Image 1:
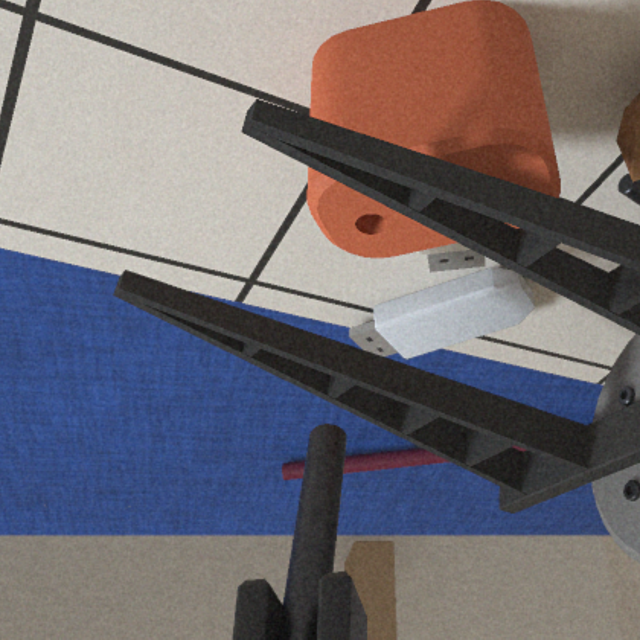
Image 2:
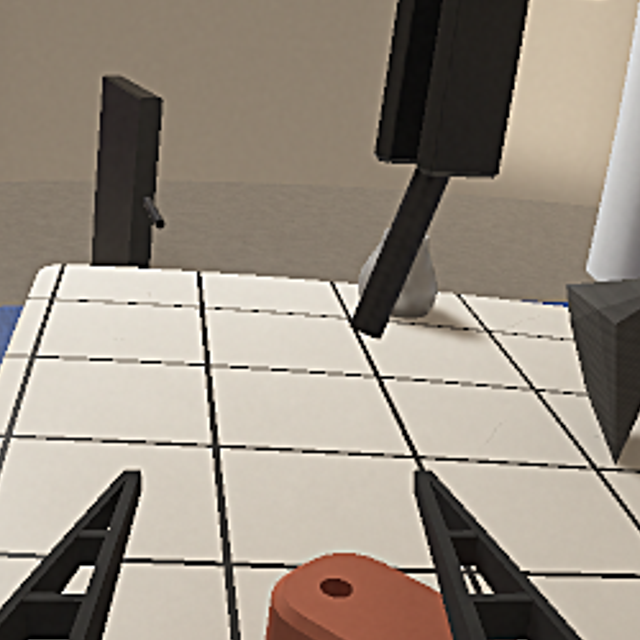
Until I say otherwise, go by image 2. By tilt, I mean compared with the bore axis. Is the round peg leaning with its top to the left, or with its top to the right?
Top to the right
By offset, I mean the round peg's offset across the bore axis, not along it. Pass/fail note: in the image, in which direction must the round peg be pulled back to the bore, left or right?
Right
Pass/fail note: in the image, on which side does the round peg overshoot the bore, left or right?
Left
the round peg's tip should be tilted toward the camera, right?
no
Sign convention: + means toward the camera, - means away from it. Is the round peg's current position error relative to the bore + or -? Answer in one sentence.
The error is -.
